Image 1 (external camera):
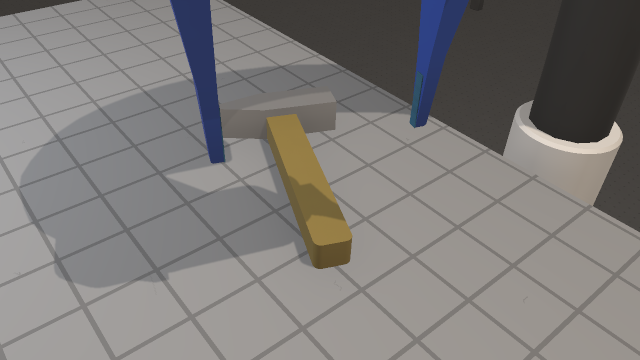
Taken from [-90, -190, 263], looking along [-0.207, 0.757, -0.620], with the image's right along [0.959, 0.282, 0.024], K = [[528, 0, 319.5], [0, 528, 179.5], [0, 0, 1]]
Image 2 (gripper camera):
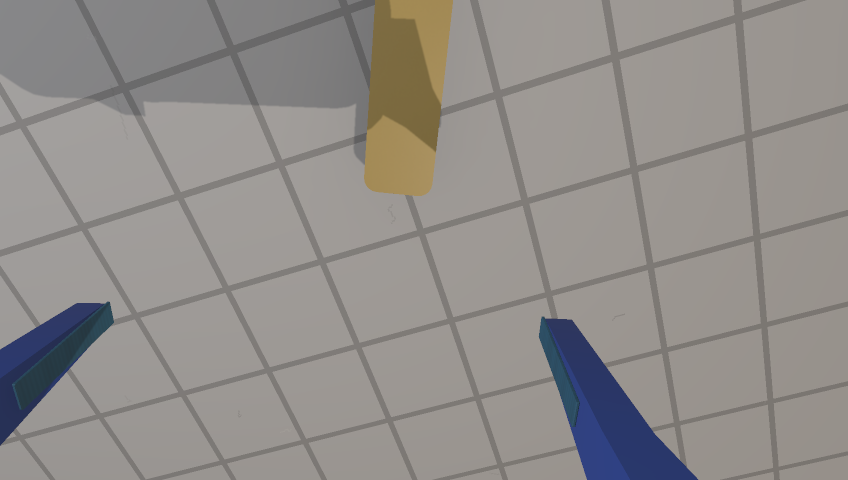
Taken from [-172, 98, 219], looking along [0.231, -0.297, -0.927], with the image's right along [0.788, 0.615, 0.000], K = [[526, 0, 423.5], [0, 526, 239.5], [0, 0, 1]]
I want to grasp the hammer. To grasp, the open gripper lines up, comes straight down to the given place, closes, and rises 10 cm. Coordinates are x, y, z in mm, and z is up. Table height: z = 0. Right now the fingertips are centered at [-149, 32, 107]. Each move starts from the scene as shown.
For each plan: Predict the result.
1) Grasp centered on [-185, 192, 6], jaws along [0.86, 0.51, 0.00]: A finger hits the hammer on the way in.
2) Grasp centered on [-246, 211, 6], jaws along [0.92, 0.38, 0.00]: It slips out as the fingers close.
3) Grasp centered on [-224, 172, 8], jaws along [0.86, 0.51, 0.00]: It's held firmly, and lifts cleanly.
